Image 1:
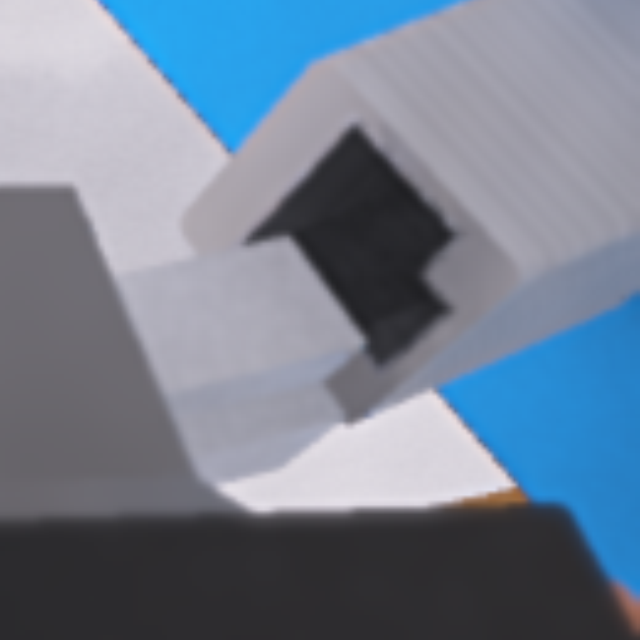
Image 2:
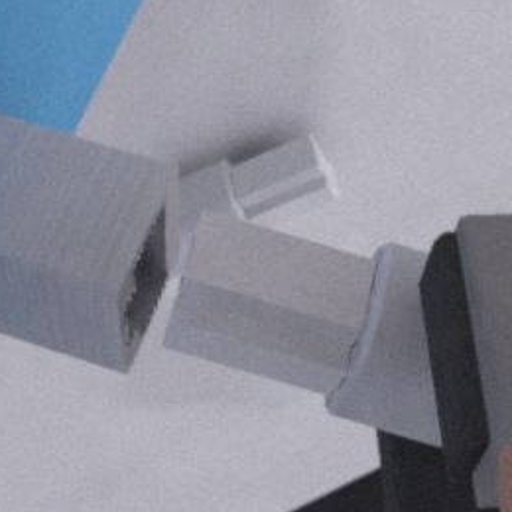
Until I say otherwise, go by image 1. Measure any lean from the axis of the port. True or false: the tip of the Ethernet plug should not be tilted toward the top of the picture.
False

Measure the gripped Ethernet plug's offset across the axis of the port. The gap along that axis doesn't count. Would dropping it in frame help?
No

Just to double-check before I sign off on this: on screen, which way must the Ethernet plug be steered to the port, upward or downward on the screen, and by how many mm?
Upward, 3 mm

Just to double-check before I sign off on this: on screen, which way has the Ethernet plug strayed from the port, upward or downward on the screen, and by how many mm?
Downward, 3 mm

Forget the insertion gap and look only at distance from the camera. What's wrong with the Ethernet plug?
Too far from the camera.

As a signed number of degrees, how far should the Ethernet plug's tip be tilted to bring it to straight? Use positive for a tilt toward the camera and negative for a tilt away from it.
+7°

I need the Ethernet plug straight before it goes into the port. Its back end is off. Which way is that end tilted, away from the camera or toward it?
Toward the camera.
